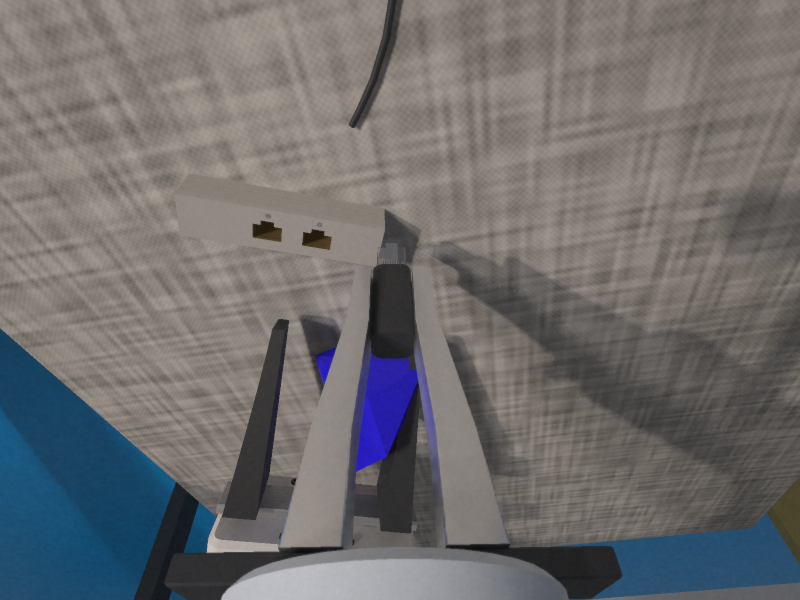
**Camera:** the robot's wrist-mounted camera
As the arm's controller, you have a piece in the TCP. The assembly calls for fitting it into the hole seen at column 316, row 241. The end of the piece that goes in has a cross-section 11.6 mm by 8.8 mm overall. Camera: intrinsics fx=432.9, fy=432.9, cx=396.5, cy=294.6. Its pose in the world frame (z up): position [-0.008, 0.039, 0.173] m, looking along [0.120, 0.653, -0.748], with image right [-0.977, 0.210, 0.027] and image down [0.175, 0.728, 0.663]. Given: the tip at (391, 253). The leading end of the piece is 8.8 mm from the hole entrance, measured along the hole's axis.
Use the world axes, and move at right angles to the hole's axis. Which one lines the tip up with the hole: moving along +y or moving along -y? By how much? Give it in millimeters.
-y, 7.5 mm

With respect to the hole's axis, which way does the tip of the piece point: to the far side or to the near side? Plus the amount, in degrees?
0°

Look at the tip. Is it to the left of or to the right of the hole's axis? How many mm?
right, 31.8 mm

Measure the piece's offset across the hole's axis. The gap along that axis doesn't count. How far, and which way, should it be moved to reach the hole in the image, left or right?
31.8 mm left

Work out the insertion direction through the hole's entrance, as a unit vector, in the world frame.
[0.00, 0.00, -1.00]

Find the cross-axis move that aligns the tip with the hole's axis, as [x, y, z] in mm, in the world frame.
[31.1, -7.5, 0.0]

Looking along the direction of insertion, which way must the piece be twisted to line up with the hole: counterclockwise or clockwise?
clockwise

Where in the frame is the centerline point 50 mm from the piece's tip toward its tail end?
(392, 343)

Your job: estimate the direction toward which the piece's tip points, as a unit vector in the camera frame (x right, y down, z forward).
[-0.02, -0.67, 0.74]

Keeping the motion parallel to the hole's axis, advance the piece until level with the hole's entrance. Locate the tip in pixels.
(391, 241)

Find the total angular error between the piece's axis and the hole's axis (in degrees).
1°
